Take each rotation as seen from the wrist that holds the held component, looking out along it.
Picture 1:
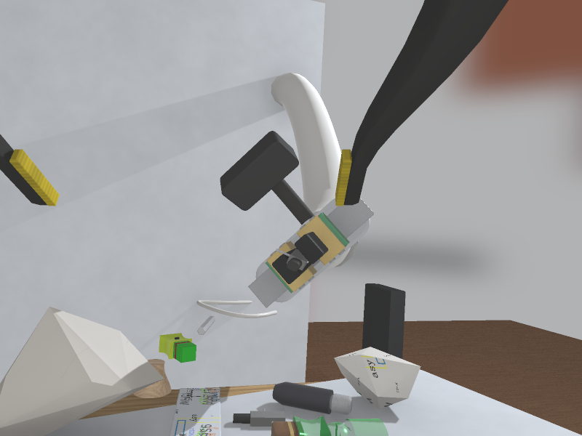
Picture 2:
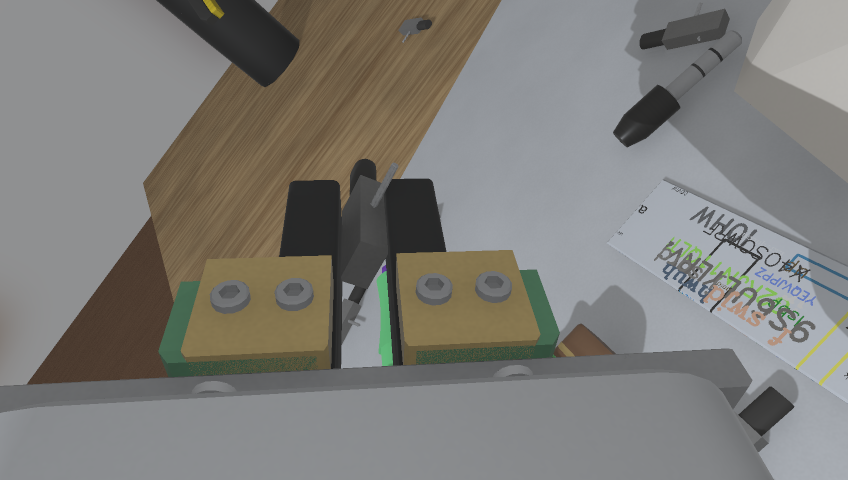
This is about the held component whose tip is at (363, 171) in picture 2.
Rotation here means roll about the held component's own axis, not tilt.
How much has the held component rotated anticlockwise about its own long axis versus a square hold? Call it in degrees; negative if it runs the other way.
-25
